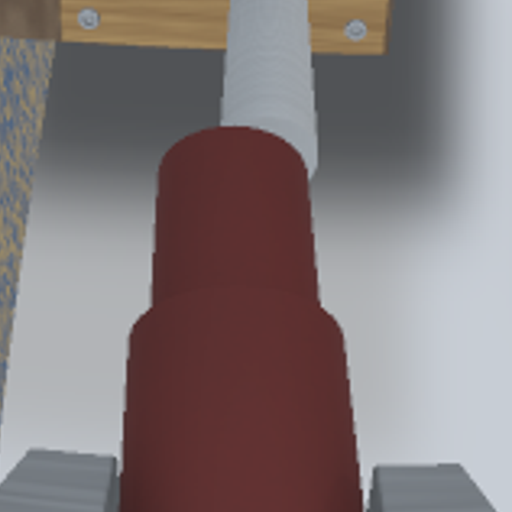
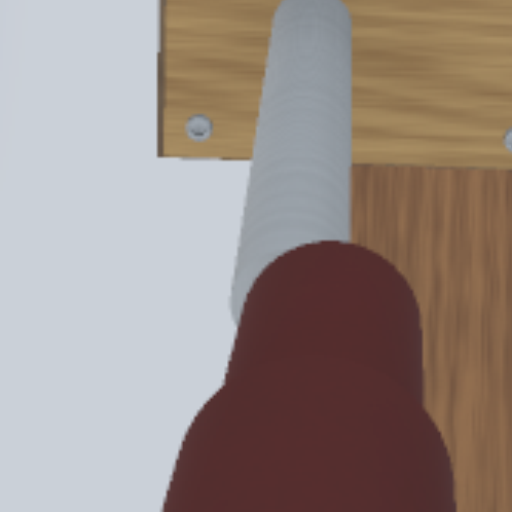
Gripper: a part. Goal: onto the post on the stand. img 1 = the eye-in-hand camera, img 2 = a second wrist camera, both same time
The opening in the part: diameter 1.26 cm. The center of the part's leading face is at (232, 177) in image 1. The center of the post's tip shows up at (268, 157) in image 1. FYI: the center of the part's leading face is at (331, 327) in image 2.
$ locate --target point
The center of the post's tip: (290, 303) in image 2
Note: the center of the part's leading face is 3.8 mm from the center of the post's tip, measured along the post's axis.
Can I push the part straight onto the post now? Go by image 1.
No. Tilt the part's rear end 2 degrees left and 9 degrees to the near side, pivoting on its leading end. Move the part 4.1 mm right. Then slide it straight on.

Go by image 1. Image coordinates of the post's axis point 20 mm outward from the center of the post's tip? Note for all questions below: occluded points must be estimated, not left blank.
(268, 269)

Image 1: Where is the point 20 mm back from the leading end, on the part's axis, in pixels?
(235, 315)

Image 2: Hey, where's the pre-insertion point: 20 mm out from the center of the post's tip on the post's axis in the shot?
(277, 459)

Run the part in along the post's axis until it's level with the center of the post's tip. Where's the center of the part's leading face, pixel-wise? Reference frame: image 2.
(331, 302)

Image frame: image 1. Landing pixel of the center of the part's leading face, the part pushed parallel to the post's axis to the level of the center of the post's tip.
(233, 158)
